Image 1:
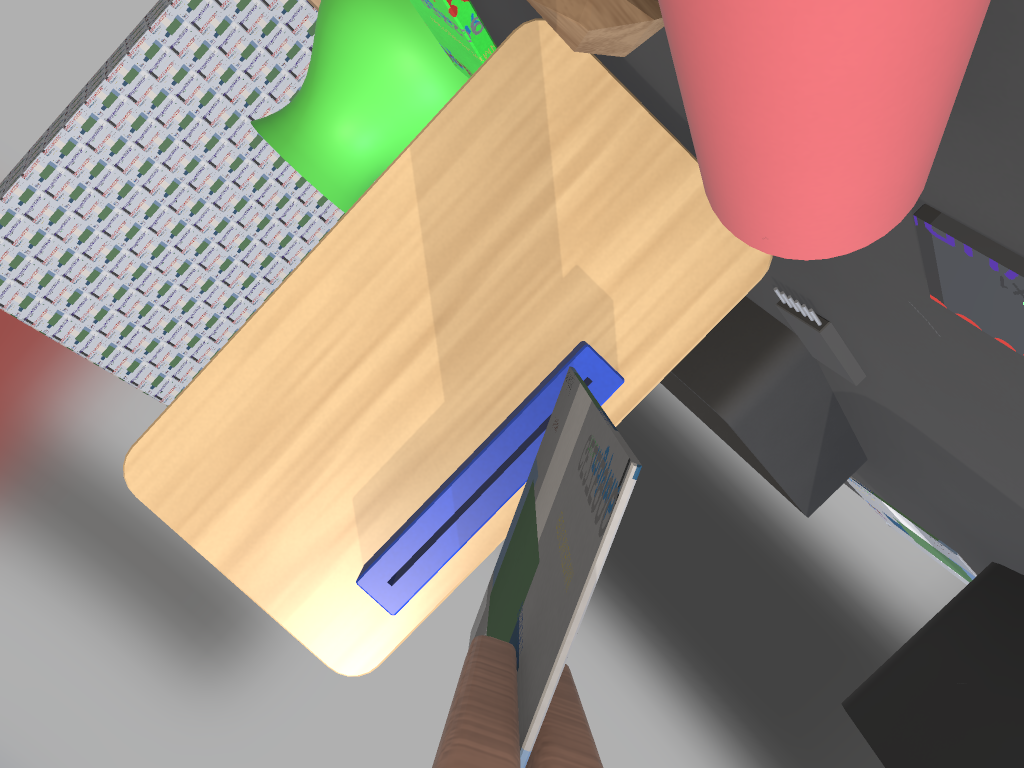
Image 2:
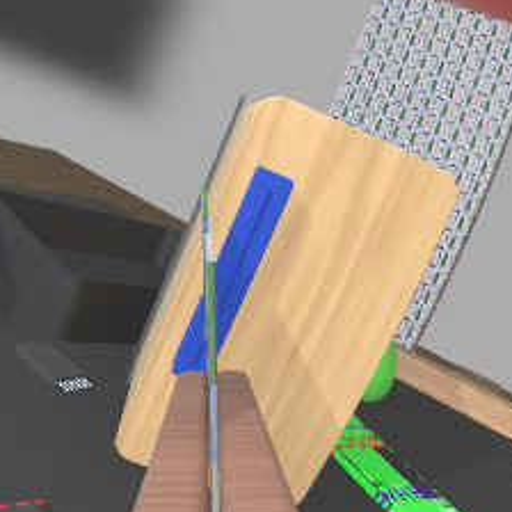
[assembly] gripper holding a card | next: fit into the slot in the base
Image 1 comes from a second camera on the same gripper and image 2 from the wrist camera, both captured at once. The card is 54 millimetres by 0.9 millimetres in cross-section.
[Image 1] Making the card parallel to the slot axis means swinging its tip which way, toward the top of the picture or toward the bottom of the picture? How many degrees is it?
1 deg up
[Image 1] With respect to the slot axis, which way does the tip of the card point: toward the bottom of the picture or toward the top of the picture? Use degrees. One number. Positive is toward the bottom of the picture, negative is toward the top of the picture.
1
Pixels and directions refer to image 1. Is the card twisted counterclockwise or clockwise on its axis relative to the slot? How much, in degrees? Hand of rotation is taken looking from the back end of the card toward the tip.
24 deg counterclockwise
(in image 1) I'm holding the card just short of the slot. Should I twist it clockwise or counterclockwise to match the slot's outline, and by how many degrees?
Clockwise, 24 degrees.
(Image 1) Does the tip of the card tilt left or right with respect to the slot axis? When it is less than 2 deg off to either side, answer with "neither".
neither
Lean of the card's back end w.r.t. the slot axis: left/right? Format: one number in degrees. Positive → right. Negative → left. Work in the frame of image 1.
-1
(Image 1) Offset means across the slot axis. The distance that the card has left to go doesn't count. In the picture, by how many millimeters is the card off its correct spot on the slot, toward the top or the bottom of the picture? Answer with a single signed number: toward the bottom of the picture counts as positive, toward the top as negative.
+3.5 mm
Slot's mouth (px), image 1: (488, 483)
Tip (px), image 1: (521, 501)
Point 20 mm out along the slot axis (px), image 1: (485, 513)
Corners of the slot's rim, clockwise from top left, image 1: (583, 380), (588, 385), (395, 582), (390, 578)
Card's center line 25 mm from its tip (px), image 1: (521, 542)
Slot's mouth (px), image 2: (231, 282)
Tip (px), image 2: (205, 279)
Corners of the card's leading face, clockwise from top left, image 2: (201, 185), (204, 185), (208, 365), (205, 366)
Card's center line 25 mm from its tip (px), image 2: (206, 309)
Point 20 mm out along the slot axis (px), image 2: (234, 305)
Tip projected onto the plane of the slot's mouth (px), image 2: (205, 279)
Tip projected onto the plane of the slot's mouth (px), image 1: (521, 501)
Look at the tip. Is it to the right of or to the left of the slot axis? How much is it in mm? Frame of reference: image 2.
7.0 mm left
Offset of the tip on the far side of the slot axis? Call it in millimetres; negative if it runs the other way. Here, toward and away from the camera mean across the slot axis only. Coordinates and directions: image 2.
-1.5
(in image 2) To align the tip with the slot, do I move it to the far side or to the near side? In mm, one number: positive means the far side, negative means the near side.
1.5
